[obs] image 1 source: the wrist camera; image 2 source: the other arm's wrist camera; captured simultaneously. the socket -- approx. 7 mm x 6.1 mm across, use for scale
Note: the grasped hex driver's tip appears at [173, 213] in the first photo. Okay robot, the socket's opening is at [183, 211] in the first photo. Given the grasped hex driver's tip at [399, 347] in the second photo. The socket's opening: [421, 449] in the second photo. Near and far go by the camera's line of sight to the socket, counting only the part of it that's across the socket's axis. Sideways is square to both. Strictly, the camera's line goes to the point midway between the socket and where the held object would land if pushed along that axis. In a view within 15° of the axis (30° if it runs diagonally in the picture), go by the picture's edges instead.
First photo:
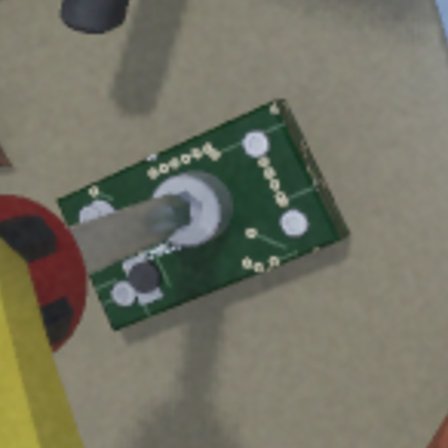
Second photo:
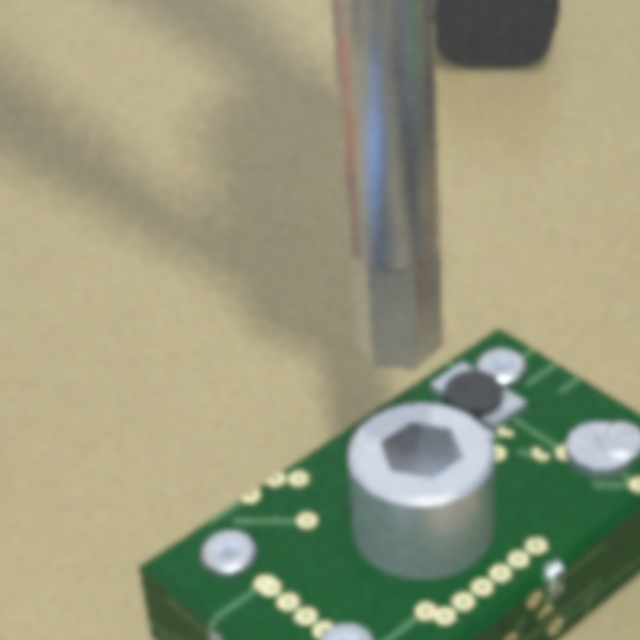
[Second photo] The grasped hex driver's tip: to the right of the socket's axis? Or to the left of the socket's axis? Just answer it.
Left
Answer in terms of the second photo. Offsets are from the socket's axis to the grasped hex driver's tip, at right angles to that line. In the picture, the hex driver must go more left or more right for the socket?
More right
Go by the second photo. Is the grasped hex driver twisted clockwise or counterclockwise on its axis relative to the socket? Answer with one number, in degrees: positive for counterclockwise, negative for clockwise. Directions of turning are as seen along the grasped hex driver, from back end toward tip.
11
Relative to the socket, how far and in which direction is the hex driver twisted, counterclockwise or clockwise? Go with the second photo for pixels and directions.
It's twisted 11° counterclockwise.
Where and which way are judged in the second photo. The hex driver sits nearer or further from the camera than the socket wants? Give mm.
Nearer, 1.4 mm.
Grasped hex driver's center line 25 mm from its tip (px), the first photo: [124, 232]
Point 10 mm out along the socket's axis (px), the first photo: [166, 217]
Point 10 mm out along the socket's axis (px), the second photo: [419, 355]
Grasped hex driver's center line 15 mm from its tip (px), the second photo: [391, 183]
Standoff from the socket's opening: 12.1 mm
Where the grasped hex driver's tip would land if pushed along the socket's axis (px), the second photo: [403, 462]
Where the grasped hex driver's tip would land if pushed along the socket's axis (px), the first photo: [194, 206]
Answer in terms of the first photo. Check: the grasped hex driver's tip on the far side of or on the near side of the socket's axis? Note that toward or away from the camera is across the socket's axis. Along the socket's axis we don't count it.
Near side
